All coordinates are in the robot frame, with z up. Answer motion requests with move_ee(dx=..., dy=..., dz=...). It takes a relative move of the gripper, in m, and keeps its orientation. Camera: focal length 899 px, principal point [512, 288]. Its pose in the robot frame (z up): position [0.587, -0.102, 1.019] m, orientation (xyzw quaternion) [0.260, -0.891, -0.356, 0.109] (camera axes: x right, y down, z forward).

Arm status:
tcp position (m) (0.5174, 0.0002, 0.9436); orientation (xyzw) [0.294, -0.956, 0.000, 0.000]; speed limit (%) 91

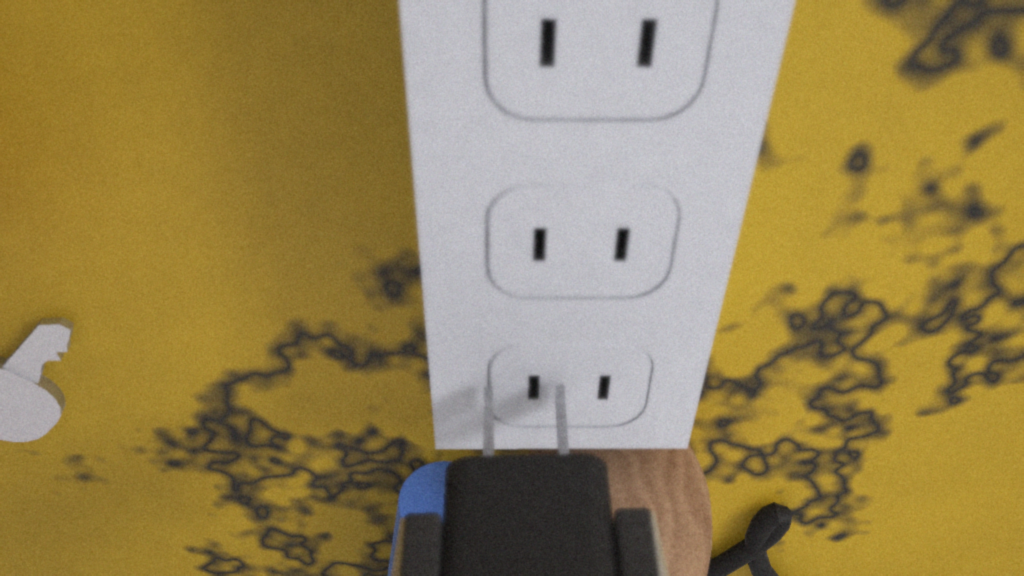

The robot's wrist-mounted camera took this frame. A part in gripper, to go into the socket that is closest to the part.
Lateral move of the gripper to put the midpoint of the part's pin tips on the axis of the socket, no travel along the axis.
move_ee(dx=-0.0066, dy=-0.0046, dz=0.0000)

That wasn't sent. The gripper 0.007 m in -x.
move_ee(dx=-0.0070, dy=0.0000, dz=0.0000)
